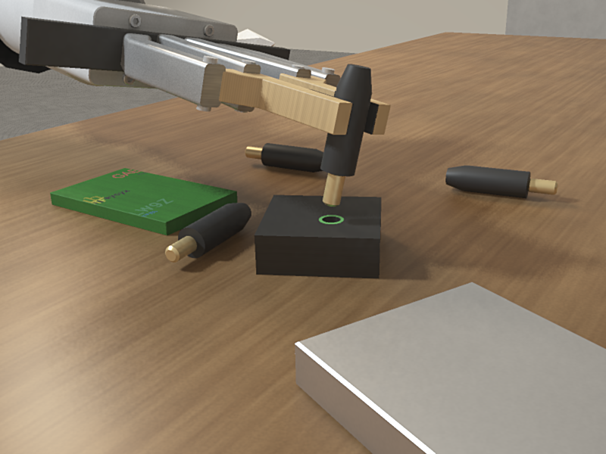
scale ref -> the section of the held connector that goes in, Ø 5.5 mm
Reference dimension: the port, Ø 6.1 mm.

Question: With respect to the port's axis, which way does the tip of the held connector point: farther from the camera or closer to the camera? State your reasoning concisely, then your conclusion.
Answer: If it were straight, the held connector would be seen about 70° from end-on
It's seen about 74° from end-on
Its top leans 74 - 70 = 4° farther from the camera, so its tip points closer to the camera
Answer: Closer

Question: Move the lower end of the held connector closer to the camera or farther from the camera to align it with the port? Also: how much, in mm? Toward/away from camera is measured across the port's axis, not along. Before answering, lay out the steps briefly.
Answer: Tip at (330, 204), port at (331, 219)
Gap along the axis ≈ 5.8 mm
Pushed straight in, it lands at (330, 221)
Its miss has a component of 2.3 px closer to the camera
Scale that way ≈ 1.12 px/mm
Offset = 2.3 / 1.12 = 2.1 mm
Answer: Farther, 2.1 mm

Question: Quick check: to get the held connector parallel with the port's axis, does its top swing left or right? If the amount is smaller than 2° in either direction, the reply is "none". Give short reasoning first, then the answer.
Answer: Tip at (330, 204)
30 mm back along its center line: (350, 110)
If it were straight, that would be at (330, 110)
The difference has a component of 19.8 px right
At about 3.34 px/mm, that's 19.8 / 3.34 = 5.9 mm
Its top leans asin(5.9 / 30) = 11° that way, so its tip points left
Answer: Left

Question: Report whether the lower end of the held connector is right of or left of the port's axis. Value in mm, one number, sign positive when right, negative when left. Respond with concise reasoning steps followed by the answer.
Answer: Tip at (330, 204), port at (331, 219)
Gap along the axis ≈ 5.8 mm
Pushed straight in, it lands at (330, 221)
Its miss has a component of 0.5 px left
Scale that way ≈ 3.14 px/mm
Offset = 0.5 / 3.14 = 0.2 mm
Answer: -0.2

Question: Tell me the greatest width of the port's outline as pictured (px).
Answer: 19 px

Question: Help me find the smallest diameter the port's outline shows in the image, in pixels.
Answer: 7 px

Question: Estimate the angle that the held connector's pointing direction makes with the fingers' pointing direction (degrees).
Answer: 90°

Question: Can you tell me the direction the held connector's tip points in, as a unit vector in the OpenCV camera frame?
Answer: [-0.18, 0.93, 0.31]

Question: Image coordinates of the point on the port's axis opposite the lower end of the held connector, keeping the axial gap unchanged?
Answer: (331, 202)
